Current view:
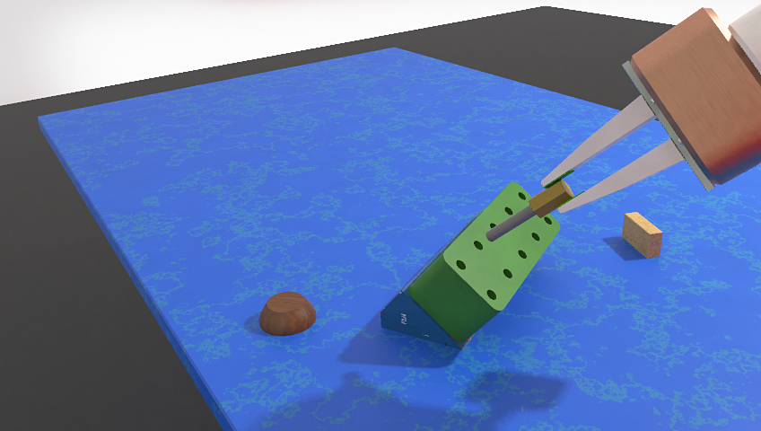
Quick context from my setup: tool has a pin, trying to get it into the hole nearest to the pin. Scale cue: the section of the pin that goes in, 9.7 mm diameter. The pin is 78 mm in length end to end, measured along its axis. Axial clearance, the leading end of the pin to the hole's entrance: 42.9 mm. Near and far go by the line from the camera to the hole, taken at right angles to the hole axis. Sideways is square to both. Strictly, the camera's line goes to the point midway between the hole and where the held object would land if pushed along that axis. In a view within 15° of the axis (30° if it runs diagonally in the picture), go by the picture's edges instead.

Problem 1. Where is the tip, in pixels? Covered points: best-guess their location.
(488, 237)

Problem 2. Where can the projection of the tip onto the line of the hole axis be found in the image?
(490, 236)

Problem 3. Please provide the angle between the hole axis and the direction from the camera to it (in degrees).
52°

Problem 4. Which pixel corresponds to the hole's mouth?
(460, 264)

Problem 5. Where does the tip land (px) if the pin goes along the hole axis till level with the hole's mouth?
(459, 265)

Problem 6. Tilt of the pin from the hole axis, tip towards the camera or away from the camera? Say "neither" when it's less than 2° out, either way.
towards

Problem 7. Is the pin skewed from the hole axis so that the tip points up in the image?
yes

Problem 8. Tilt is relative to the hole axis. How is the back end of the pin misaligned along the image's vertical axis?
Tilted down

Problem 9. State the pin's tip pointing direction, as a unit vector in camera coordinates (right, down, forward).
[-0.73, 0.52, 0.45]

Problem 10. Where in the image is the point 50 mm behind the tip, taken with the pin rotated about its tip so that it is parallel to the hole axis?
(525, 201)
